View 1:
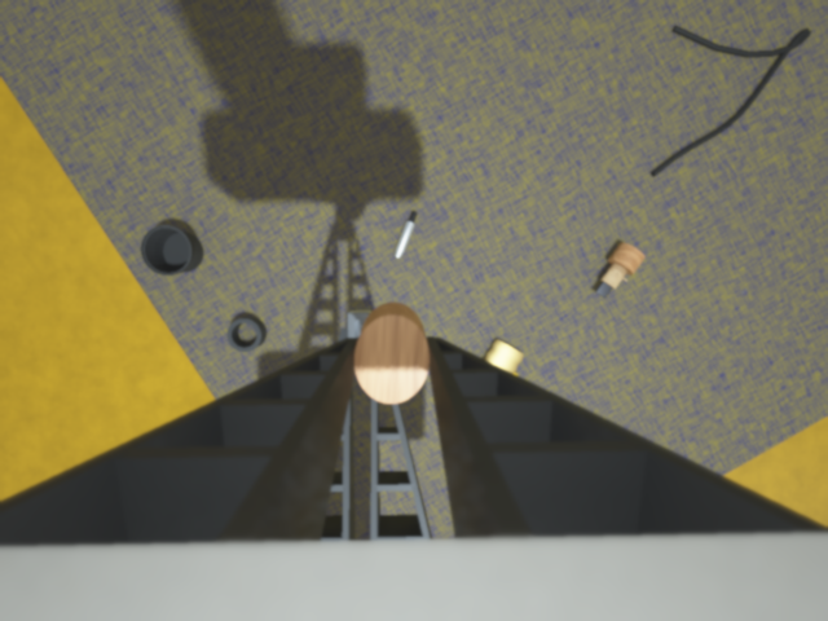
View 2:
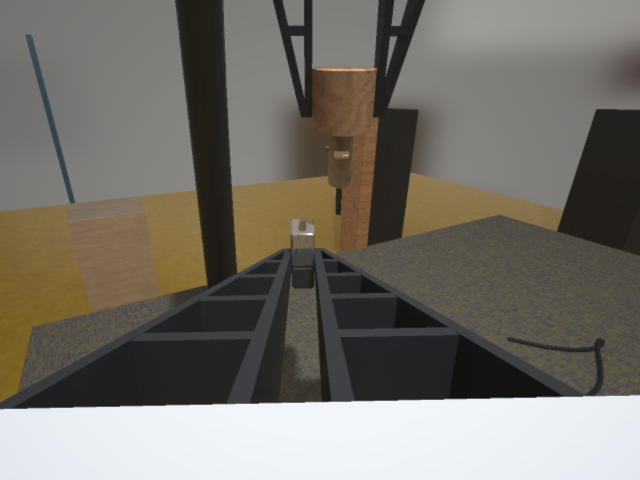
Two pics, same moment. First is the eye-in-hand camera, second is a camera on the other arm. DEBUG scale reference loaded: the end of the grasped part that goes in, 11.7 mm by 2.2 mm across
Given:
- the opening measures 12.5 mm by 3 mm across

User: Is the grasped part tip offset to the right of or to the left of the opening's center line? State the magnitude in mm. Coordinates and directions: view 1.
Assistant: right, 14.6 mm
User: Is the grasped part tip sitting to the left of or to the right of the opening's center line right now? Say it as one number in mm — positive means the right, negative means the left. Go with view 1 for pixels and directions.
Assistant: 14.6
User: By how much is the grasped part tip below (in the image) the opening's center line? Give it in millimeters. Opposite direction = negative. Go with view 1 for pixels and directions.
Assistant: -6.7
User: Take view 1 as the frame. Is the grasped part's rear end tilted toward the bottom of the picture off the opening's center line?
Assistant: yes
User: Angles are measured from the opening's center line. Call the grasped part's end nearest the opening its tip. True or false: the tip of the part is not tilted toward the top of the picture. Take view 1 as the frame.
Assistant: False
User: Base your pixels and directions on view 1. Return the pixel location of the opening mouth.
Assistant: (358, 335)
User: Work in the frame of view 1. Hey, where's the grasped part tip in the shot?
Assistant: (393, 320)
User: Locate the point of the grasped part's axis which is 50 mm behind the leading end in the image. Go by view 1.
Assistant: (391, 358)
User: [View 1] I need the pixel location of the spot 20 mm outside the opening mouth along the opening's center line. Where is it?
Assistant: (352, 342)
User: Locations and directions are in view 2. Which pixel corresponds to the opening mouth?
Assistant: (302, 225)
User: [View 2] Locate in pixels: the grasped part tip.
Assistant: (338, 209)
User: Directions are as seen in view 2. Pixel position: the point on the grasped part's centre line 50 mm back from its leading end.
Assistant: (344, 73)
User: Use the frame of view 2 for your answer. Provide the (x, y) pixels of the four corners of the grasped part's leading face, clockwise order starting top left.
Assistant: (335, 203), (340, 204), (340, 214), (335, 214)
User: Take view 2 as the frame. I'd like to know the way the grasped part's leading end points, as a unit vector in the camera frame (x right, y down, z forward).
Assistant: [0.00, 0.86, 0.50]
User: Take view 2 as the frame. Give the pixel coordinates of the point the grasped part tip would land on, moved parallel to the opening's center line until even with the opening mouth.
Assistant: (337, 220)
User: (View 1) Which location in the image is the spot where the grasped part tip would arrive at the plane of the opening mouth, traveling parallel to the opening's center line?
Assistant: (393, 318)
